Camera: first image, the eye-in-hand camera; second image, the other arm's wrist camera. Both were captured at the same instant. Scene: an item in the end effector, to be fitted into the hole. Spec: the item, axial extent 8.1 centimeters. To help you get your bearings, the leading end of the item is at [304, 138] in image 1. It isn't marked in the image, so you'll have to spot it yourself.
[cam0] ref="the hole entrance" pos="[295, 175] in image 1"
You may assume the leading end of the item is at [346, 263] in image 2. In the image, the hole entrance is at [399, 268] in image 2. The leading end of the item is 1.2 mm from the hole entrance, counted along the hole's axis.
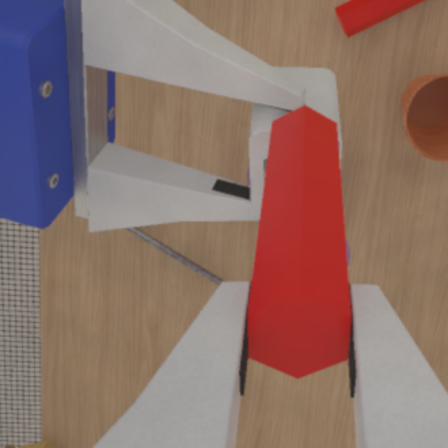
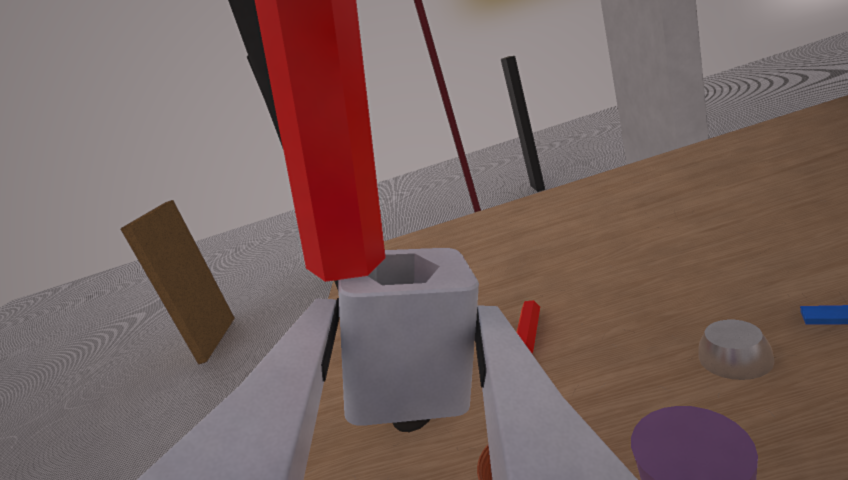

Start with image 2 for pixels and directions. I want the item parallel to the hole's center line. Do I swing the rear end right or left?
Right
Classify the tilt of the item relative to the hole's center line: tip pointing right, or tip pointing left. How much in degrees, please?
Right, 5.6 degrees
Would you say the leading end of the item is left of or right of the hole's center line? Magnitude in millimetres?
Left, 14.6 mm
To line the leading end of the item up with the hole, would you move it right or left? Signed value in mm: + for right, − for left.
14.6
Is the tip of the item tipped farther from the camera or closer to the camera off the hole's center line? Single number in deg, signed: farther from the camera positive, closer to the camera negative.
1.4
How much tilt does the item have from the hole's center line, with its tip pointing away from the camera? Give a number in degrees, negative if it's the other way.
1.4
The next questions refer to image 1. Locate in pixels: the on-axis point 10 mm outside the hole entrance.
[295, 195]
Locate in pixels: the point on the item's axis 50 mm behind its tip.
[301, 239]
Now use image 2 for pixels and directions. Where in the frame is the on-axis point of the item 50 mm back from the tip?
[316, 70]
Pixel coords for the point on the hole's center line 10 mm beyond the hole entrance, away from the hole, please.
[399, 234]
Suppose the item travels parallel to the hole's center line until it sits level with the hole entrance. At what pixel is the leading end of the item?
[346, 267]
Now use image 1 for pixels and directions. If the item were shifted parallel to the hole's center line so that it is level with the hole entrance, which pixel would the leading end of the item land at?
[304, 136]
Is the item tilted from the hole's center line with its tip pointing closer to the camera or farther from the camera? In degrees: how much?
Farther, 5.7 degrees
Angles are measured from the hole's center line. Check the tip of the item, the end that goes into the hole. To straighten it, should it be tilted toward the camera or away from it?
Toward the camera
